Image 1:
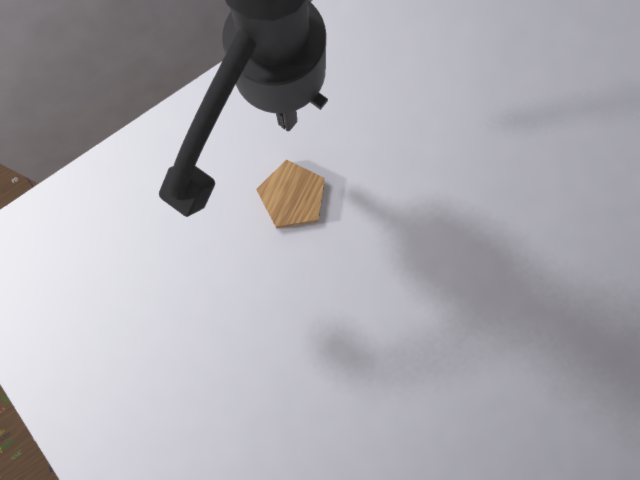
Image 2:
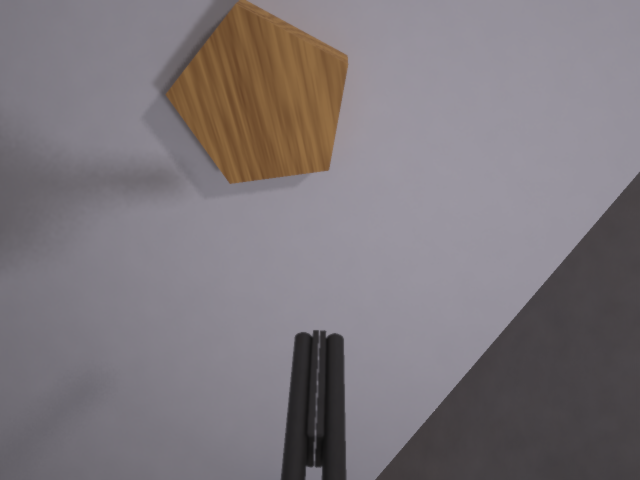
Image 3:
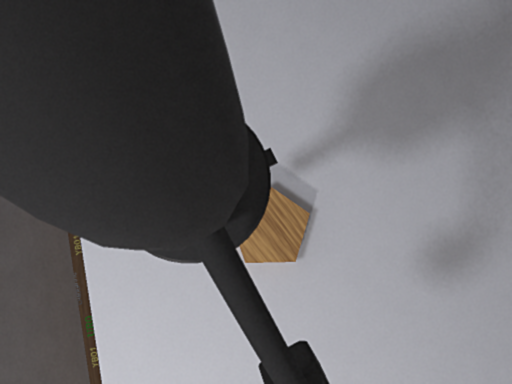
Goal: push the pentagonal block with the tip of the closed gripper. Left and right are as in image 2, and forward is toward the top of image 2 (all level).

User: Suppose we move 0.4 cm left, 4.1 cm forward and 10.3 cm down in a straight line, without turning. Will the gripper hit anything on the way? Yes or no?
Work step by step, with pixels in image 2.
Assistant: Path of the gripper's tip: (318, 346) to (317, 97)
Height above the table: 11.0 cm to 0.7 cm
After 10.3 cm, a finger hits the pentagonal block at (318, 92).
Answer: Yes
